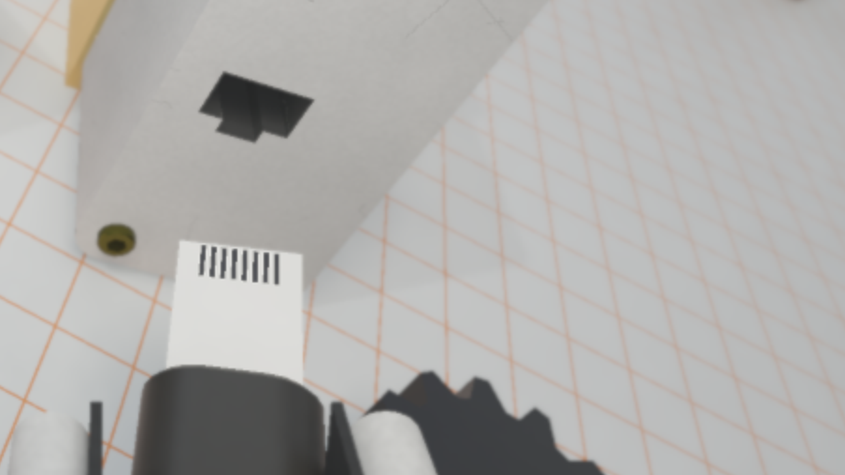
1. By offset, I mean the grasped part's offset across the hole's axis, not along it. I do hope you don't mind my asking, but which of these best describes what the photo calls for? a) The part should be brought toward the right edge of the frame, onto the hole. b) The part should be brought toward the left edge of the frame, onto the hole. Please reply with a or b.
a

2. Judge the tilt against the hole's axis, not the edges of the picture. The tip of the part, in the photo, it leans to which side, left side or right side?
right

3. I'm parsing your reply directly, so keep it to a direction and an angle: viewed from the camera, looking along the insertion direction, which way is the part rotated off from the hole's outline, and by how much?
counterclockwise 22°

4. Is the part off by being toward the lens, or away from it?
Toward the lens, 3.5 mm.

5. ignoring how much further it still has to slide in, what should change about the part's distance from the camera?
make it farther

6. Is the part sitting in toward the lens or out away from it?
in
